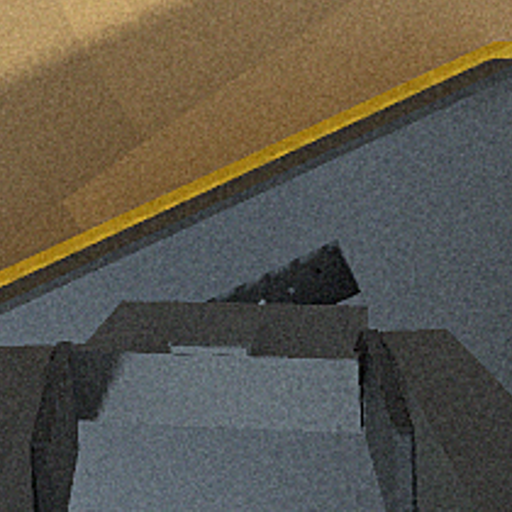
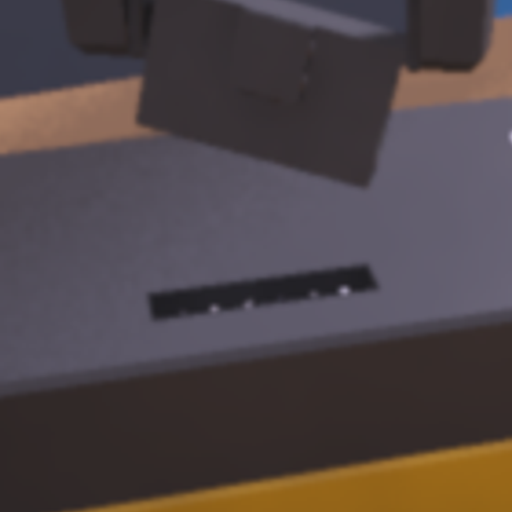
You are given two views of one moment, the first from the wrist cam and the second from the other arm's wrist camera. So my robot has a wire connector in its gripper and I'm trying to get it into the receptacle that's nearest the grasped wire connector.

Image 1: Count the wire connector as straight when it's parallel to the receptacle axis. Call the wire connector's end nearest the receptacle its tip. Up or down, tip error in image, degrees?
Up 7.2°
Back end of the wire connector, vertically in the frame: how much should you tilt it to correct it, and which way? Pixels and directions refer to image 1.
7.2°, up
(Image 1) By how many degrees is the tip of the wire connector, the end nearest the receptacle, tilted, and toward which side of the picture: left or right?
13.8° to the right
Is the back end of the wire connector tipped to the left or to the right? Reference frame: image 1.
left
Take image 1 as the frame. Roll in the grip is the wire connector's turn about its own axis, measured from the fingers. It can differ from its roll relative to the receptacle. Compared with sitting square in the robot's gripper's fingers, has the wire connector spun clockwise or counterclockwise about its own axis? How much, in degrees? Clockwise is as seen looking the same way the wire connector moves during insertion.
Counterclockwise, 0.7°
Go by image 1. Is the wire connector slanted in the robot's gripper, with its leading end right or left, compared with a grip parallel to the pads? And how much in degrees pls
Right, 13.3°
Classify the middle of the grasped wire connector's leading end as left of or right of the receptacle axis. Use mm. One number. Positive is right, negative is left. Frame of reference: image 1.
-1.4
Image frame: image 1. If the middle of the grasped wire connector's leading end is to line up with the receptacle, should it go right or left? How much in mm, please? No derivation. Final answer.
Right, 1.4 mm
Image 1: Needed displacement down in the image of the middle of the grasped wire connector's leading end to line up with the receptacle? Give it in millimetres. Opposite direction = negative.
+2.2
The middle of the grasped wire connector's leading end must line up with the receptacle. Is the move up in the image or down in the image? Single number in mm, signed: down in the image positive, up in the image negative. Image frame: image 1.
+2.2
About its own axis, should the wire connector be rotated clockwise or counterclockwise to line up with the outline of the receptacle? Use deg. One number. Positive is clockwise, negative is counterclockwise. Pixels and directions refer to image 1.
-22.1
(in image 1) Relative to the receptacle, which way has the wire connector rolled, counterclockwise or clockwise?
Clockwise
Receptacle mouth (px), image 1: (248, 313)
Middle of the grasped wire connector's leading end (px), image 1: (244, 331)
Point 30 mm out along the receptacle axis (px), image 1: (262, 372)
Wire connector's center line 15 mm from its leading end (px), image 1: (216, 382)
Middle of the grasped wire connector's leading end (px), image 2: (257, 149)
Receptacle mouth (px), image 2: (263, 291)
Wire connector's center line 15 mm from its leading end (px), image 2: (282, 28)
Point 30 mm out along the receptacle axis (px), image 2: (244, 66)
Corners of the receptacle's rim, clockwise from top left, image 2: (146, 293), (368, 263), (380, 289), (152, 321)
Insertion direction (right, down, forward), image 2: [0.00, 0.85, 0.53]
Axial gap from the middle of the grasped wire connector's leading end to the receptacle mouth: 20.5 mm
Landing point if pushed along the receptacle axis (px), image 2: (270, 300)
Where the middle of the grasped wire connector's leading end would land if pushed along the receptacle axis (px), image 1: (236, 296)
